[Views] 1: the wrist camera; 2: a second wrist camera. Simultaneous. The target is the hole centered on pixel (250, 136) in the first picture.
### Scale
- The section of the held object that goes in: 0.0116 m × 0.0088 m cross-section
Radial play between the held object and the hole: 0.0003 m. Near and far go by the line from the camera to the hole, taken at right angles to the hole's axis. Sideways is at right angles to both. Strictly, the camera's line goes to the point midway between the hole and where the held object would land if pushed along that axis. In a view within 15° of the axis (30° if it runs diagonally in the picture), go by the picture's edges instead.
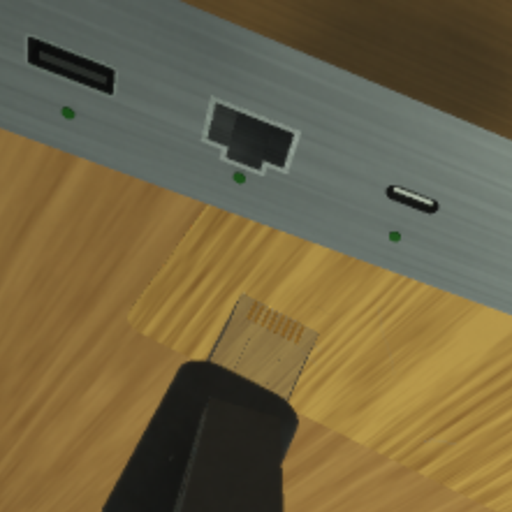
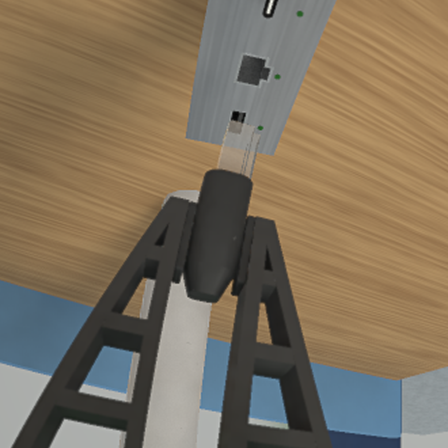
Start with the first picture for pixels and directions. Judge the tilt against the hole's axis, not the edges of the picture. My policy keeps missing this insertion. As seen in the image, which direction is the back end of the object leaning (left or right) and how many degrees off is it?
Left, 9 degrees
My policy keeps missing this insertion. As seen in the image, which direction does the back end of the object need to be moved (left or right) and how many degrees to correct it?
Right, 9 degrees
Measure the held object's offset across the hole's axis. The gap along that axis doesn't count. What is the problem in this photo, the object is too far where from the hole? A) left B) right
B
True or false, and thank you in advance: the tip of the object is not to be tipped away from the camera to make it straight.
True
